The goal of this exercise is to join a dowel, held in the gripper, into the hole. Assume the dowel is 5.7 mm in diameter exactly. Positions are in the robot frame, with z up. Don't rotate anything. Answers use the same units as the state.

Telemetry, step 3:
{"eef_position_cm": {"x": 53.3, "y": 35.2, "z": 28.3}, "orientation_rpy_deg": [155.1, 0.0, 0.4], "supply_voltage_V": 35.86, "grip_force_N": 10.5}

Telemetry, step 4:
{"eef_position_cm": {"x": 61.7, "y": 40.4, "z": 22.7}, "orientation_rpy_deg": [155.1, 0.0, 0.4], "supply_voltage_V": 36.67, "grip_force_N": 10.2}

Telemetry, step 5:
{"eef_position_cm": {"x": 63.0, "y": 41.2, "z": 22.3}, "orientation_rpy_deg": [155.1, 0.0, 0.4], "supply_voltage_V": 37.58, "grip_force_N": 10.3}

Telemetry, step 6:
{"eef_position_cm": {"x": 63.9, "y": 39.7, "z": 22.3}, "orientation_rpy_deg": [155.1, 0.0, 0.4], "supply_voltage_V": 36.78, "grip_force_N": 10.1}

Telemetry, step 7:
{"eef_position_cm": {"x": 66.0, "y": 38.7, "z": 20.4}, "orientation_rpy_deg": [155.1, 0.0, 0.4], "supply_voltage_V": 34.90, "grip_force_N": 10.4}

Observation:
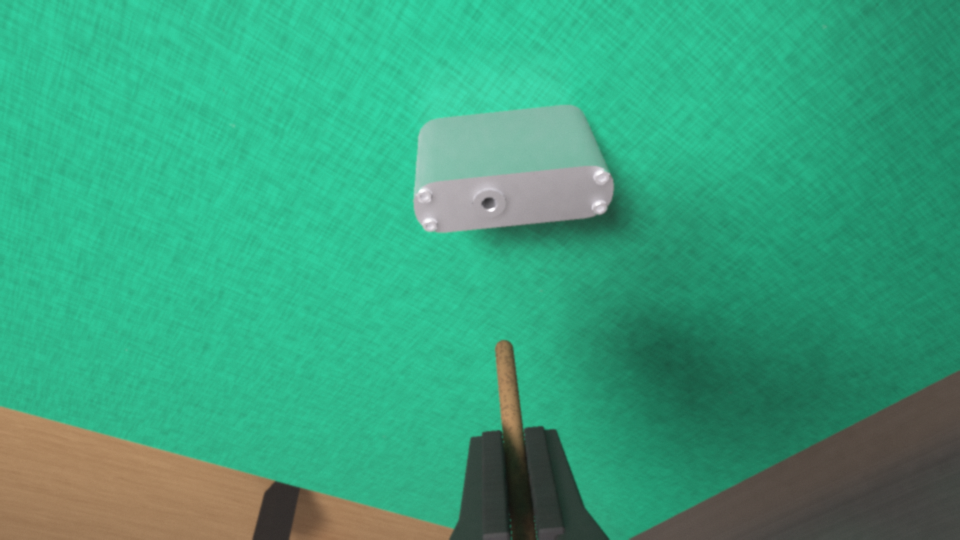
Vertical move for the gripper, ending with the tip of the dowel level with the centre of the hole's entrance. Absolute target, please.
{"x": 66.0, "y": 38.7, "z": 12.7}
